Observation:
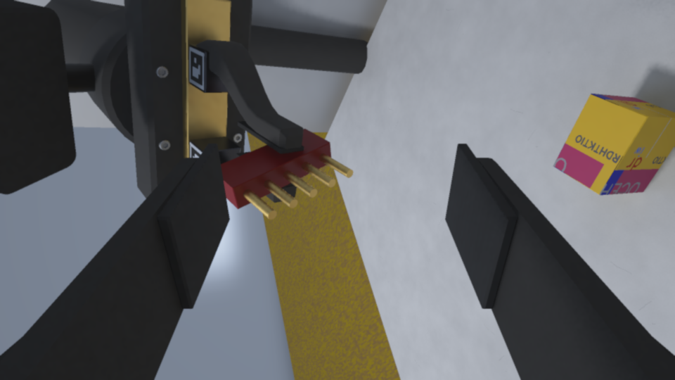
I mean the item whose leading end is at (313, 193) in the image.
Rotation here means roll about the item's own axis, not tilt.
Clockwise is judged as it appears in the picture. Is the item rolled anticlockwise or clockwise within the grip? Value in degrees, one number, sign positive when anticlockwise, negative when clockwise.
16.4
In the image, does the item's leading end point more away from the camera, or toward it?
toward
